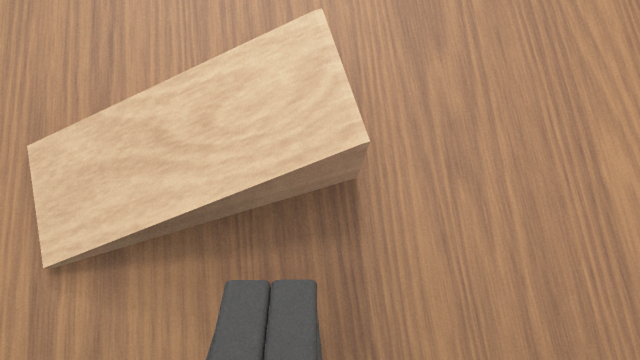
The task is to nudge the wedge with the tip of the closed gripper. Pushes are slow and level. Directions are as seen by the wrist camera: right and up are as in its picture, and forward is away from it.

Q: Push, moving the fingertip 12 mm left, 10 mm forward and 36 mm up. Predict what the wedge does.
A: It slides along with almost no turn.

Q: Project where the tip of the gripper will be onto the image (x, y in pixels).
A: (228, 152)

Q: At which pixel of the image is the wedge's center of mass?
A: (227, 139)

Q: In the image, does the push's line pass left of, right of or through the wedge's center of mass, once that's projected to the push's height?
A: Through it
